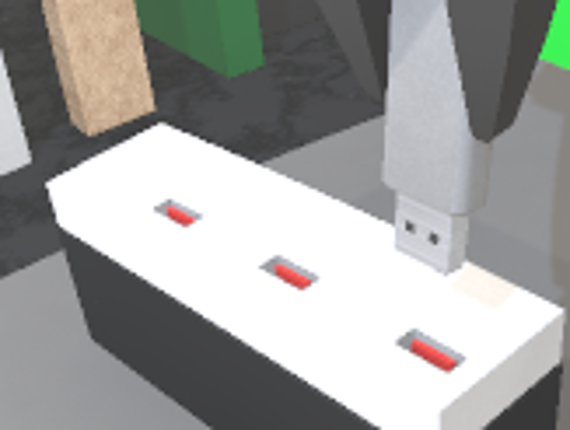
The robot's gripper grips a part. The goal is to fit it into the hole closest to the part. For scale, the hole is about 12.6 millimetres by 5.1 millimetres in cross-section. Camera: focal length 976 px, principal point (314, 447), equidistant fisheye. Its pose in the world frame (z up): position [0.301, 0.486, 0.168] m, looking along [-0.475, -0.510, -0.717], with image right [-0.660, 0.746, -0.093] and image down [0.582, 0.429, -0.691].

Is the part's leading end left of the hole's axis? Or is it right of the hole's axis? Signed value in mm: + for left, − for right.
0.0

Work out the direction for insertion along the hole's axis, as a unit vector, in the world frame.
[0.00, 0.00, -1.00]

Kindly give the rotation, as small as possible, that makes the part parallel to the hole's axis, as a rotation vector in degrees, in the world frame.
[1, 8, 0]

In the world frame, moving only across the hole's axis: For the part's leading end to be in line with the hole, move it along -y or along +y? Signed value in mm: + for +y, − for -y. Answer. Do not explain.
0.2

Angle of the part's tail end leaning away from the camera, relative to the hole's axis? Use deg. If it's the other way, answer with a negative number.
6.4

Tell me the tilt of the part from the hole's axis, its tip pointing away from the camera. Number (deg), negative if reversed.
-6.4

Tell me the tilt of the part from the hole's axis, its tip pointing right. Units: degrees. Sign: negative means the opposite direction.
-5.5

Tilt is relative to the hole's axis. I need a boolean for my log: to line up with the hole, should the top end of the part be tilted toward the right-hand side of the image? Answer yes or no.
no
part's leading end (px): (428, 259)
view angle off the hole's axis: 49.4°
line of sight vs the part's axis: 61.3°
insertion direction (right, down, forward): [0.09, 0.69, 0.72]
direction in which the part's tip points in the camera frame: [-0.01, 0.76, 0.64]
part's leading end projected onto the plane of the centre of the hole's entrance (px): (430, 349)
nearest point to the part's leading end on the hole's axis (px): (428, 259)
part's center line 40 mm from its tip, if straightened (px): (420, 35)
